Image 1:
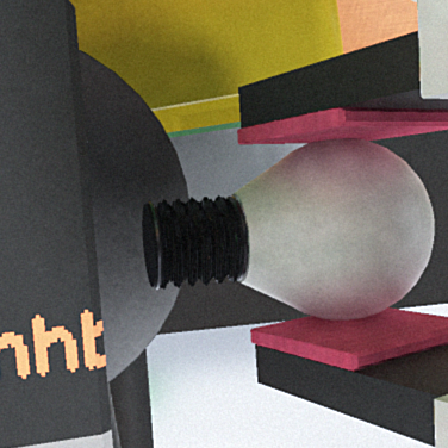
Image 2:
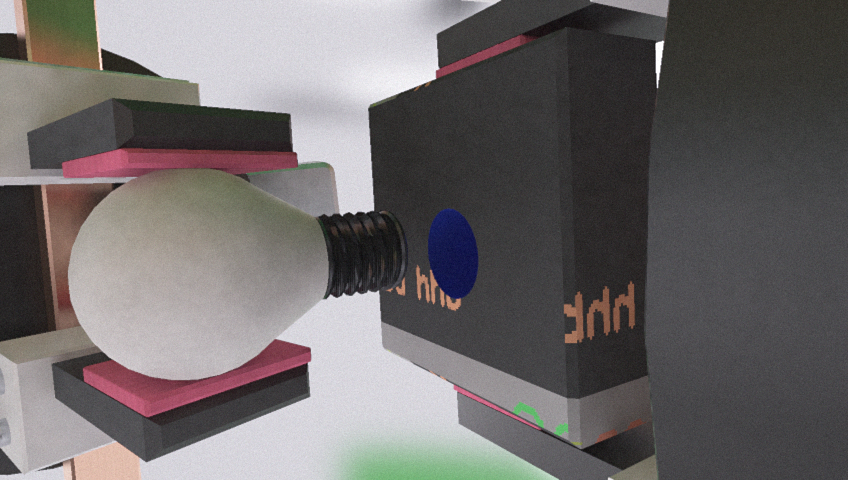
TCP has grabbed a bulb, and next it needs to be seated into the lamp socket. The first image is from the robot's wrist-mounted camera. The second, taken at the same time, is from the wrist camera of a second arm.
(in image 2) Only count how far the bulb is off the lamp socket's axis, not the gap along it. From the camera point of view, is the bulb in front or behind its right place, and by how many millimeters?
Behind, 4.6 mm
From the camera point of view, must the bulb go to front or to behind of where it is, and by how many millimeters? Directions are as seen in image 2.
To front, 4.6 mm
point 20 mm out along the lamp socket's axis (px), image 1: (230, 244)
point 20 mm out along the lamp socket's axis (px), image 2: (322, 270)
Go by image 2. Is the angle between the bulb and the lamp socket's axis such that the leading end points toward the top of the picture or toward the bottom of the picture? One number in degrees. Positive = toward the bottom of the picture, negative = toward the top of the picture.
0
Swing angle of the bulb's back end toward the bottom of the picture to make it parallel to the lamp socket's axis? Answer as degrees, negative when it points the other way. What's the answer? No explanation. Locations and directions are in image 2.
0
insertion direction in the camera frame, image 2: [0.86, -0.08, 0.51]
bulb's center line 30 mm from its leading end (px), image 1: (358, 227)
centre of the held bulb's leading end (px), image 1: (148, 245)
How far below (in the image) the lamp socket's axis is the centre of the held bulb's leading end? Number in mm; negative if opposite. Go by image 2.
-1.7
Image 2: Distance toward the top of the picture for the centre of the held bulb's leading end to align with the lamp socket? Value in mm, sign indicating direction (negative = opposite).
-1.7
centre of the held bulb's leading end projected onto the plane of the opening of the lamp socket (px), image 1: (88, 251)
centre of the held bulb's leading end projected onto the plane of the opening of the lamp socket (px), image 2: (433, 244)
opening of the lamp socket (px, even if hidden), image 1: (87, 256)
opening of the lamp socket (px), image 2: (451, 253)
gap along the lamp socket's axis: 7.7 mm
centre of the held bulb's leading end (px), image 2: (390, 249)
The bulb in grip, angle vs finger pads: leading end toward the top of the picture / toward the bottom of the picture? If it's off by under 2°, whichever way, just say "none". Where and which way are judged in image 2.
none
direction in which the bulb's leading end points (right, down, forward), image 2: [0.85, -0.08, 0.51]
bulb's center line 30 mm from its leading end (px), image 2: (167, 274)
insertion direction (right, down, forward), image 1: [-0.96, 0.09, -0.25]
